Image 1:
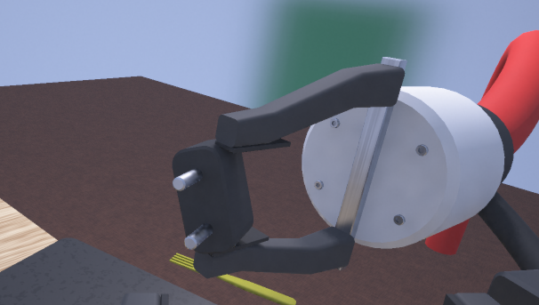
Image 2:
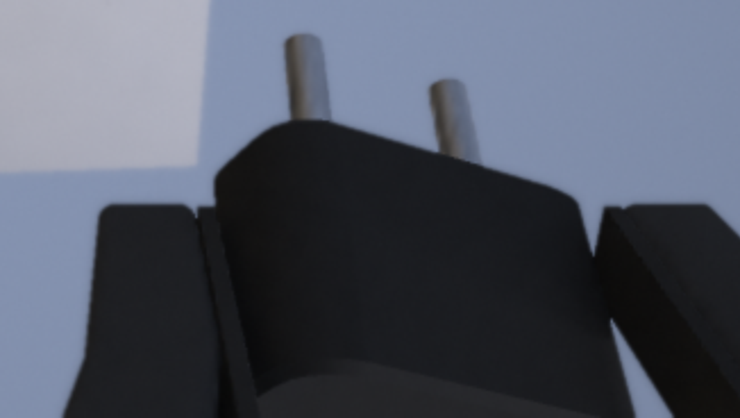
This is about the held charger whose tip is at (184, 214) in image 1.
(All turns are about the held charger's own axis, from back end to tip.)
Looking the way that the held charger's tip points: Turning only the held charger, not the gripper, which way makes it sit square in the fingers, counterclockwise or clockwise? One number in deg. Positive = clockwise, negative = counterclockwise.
-23
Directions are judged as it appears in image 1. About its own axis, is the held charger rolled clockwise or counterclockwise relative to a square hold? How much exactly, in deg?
23° counterclockwise
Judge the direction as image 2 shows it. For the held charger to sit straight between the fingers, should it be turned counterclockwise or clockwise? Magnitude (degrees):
23° counterclockwise
